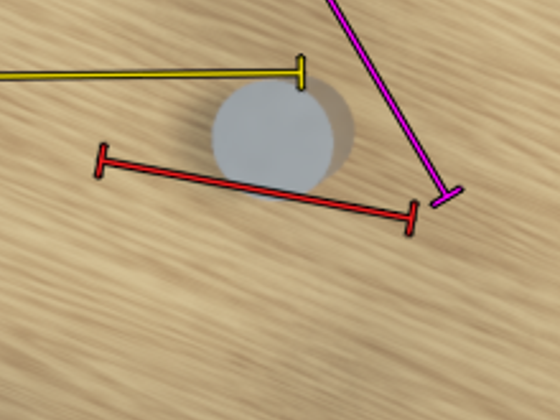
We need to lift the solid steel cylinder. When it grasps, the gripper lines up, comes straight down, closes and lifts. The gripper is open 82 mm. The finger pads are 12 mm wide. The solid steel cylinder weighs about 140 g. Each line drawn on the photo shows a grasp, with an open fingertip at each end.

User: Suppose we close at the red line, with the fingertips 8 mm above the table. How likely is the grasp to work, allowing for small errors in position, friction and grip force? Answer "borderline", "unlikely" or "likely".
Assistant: unlikely
